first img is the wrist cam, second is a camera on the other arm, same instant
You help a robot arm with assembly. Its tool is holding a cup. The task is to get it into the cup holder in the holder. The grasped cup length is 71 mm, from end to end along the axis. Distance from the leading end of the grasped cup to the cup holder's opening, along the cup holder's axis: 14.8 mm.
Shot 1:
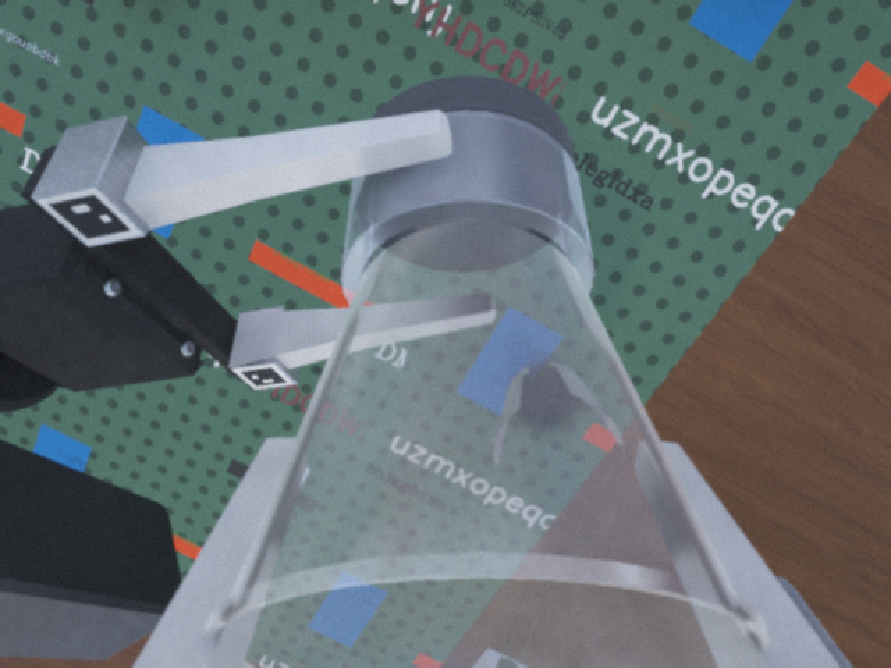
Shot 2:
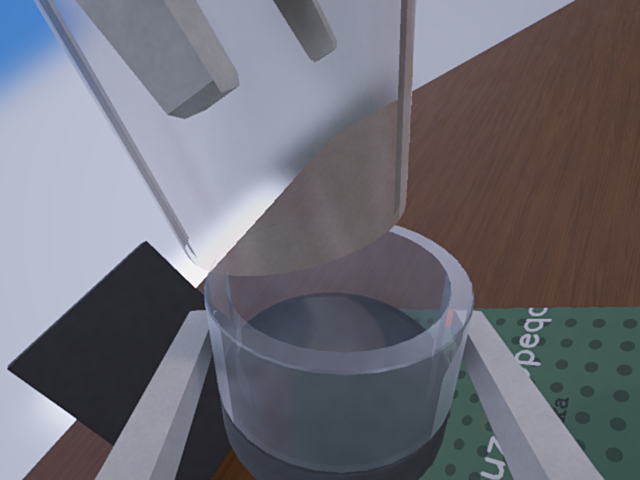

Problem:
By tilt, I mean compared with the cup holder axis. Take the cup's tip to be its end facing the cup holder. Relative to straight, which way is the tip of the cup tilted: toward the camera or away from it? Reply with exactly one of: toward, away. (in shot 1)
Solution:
away

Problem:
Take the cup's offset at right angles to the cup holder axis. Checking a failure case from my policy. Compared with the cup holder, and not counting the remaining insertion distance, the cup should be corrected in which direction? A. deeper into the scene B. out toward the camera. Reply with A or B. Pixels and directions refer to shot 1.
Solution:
A
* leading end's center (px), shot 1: [468, 315]
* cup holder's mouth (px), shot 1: [466, 289]
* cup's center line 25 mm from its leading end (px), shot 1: [471, 405]
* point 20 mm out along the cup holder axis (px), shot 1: [468, 357]
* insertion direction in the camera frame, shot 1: [0.01, -0.84, 0.54]
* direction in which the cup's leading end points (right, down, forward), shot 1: [0.02, -0.72, 0.70]
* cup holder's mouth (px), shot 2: [337, 271]
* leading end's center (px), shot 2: [294, 214]
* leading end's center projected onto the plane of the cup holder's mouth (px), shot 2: [295, 267]
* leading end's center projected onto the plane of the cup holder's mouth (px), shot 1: [467, 264]
